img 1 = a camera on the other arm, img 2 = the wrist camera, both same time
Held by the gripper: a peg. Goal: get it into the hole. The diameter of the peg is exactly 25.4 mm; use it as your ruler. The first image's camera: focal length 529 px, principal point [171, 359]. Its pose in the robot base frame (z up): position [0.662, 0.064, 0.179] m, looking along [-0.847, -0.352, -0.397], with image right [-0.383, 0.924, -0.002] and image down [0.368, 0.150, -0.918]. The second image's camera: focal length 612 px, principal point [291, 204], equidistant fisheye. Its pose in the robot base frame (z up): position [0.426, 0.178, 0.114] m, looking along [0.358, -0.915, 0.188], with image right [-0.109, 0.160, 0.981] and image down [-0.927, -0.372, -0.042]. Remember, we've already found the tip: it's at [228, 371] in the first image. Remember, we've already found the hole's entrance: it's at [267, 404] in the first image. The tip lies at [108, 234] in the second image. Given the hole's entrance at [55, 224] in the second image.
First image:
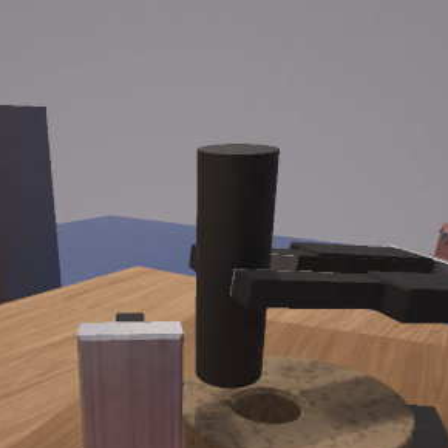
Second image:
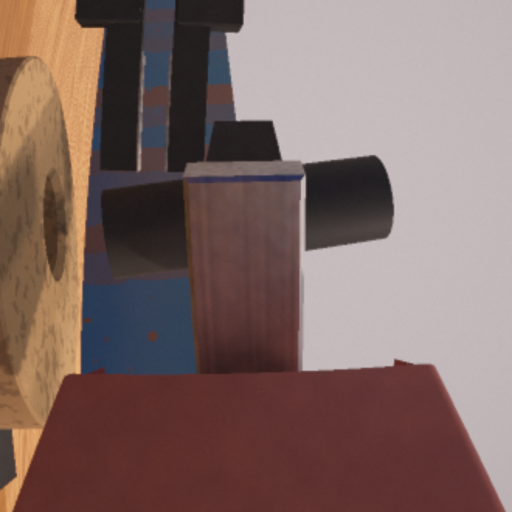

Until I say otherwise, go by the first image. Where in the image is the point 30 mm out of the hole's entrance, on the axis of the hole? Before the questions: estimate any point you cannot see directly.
[273, 331]
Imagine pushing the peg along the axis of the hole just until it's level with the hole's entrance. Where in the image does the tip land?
[227, 399]
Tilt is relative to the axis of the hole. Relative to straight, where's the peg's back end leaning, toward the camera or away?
It's leaning toward the camera.
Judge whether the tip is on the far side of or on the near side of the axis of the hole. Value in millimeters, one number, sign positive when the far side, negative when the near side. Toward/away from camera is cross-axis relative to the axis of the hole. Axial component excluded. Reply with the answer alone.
1.7
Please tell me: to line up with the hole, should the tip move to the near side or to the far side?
near side
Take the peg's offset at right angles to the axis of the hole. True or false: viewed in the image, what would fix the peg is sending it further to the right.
True
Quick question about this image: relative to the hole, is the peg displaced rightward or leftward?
It's displaced leftward.
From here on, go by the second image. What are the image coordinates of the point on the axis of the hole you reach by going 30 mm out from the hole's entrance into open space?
[169, 219]
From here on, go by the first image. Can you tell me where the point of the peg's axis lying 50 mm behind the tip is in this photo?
[233, 242]
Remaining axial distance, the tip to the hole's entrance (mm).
12.3 mm
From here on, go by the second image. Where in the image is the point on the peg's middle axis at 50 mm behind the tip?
[281, 210]
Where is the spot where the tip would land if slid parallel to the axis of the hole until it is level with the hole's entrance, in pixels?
[66, 236]
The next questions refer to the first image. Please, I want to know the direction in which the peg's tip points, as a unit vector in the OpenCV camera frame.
[0.01, 0.88, 0.48]
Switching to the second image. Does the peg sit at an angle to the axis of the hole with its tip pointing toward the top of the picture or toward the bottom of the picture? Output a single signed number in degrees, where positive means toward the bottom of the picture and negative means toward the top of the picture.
5.3
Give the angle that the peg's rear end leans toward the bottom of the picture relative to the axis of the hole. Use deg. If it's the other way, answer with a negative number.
-5.3
